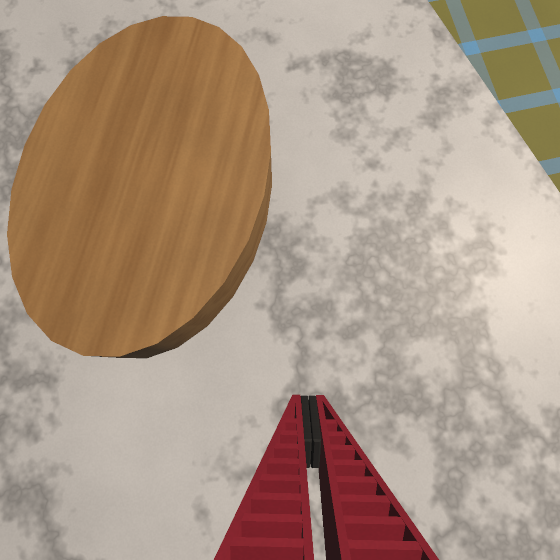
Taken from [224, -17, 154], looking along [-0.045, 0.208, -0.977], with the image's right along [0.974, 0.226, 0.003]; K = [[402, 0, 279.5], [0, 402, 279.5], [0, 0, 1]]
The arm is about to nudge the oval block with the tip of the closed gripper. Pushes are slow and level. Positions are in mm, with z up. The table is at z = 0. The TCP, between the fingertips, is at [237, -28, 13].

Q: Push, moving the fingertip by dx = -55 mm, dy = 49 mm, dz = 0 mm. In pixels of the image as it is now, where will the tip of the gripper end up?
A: [189, 236]

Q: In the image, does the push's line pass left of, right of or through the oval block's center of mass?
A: Through it

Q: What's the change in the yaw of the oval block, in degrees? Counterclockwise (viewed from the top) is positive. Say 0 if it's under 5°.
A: 0
